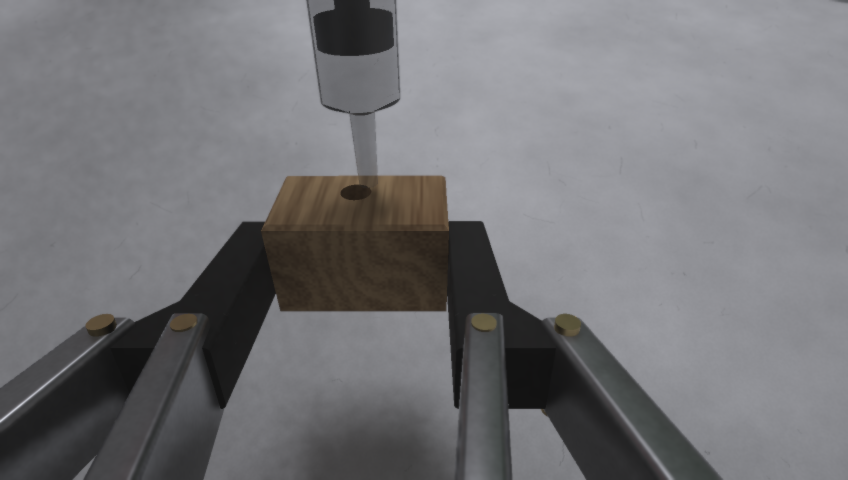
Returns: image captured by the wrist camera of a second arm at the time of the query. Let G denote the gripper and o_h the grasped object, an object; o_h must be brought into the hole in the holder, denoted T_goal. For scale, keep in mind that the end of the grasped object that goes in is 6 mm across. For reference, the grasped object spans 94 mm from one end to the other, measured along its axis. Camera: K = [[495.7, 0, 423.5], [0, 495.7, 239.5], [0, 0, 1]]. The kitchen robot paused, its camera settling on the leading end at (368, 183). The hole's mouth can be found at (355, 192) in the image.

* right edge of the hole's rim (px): (371, 191)
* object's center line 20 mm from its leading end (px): (361, 107)
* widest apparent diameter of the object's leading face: 19 px
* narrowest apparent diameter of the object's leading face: 9 px
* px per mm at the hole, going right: 3.9
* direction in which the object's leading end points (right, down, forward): [0.02, 0.81, 0.58]
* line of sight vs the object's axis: 61°
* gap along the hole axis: 2.2 mm
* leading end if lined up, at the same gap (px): (355, 184)
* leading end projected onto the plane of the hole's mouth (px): (369, 191)

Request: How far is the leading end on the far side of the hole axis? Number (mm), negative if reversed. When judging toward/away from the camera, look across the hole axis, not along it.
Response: 0.1

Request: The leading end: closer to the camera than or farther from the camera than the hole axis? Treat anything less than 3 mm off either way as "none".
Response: none

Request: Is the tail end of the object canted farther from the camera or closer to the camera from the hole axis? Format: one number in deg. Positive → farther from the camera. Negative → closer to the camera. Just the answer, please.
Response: 1

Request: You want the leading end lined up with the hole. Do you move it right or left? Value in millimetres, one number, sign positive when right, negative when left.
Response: -3.4

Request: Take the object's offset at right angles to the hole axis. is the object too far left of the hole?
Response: no

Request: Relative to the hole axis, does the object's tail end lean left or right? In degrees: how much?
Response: 1° left
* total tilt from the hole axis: 1°
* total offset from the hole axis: 3.4 mm
